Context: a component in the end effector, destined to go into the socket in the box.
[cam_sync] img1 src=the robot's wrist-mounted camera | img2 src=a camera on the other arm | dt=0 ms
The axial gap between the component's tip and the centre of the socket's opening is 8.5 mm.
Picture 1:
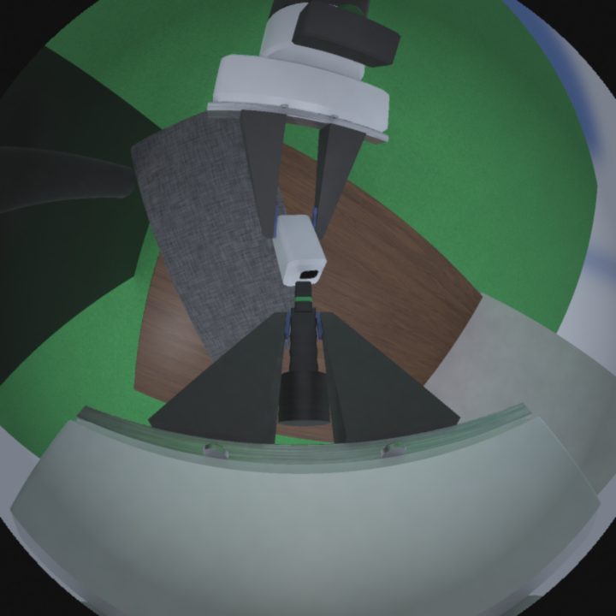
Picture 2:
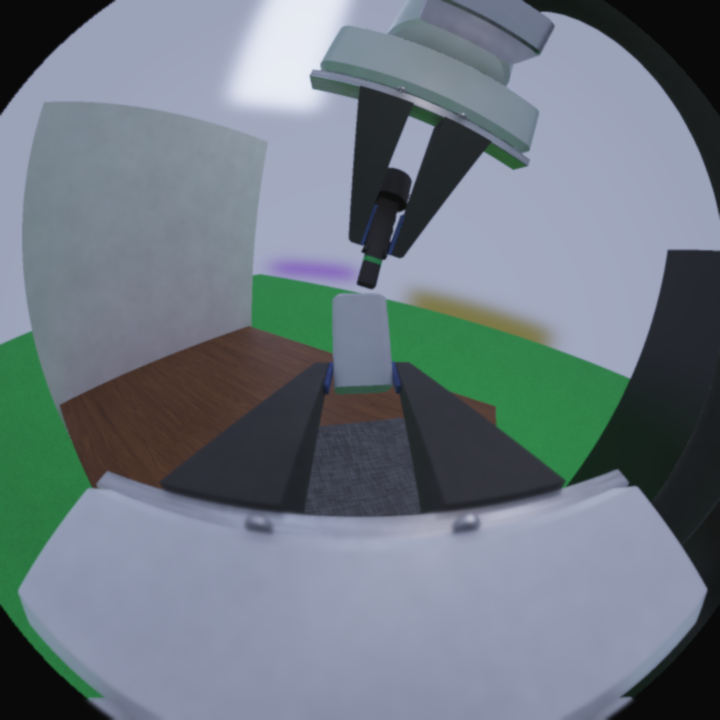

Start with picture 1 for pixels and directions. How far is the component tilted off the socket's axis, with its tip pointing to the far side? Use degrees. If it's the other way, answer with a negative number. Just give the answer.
13
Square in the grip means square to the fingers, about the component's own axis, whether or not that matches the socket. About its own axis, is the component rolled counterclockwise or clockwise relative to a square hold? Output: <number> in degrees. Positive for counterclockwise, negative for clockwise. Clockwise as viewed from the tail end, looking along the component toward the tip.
0
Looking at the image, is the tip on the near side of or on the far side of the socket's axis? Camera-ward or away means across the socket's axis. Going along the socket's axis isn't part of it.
Near side
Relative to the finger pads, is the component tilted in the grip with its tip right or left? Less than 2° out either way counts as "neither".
neither
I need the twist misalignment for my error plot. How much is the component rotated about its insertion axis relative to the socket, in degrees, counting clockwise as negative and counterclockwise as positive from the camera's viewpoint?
11°
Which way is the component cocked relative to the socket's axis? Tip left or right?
Right
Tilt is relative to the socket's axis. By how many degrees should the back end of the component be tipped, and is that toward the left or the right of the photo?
12°, toward the right.
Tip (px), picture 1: [303, 284]
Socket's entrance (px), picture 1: [309, 274]
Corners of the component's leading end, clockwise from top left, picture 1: [295, 281], [311, 281], [310, 288], [295, 288]
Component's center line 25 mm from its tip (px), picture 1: [303, 320]
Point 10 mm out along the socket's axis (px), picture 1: [313, 288]
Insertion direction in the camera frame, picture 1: [-0.26, -0.87, 0.41]
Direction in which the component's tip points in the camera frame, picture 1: [-0.01, -0.80, 0.60]
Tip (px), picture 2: [365, 285]
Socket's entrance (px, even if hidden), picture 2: [353, 303]
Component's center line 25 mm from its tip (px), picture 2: [376, 244]
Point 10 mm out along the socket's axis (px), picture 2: [352, 285]
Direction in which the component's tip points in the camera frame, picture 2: [-0.24, 0.96, -0.12]
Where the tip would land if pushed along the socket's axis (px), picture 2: [366, 300]
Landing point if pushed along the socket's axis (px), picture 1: [299, 273]
